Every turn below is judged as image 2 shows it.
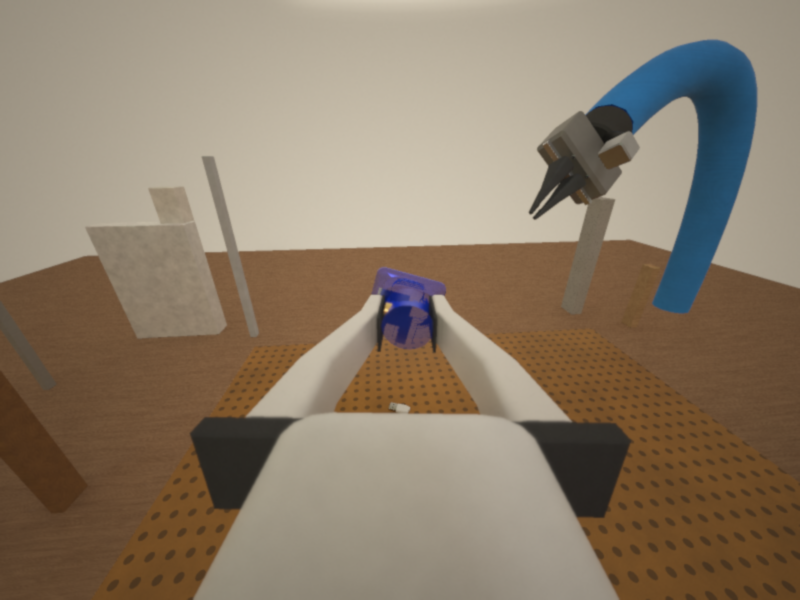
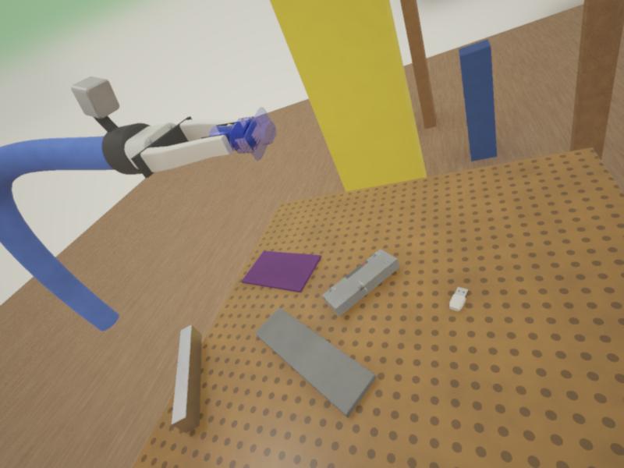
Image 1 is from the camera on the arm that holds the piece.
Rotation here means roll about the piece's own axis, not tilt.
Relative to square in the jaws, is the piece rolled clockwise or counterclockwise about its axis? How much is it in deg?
15.3° counterclockwise
